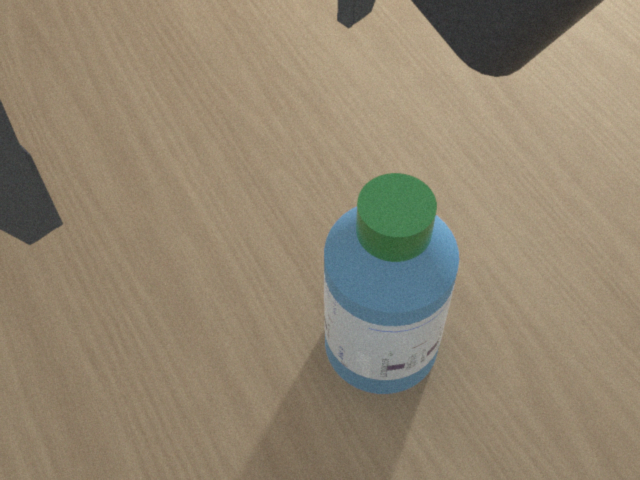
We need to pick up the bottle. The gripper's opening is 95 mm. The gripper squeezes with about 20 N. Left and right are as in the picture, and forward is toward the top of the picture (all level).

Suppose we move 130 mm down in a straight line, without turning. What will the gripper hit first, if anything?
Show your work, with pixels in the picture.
Path of the gripper's tip: (212, 114) to (252, 342)
Height above the table: 180 mm to 50 mm
After 97 mm, a finger hits the bottle at (355, 215).
Answer: The bottle
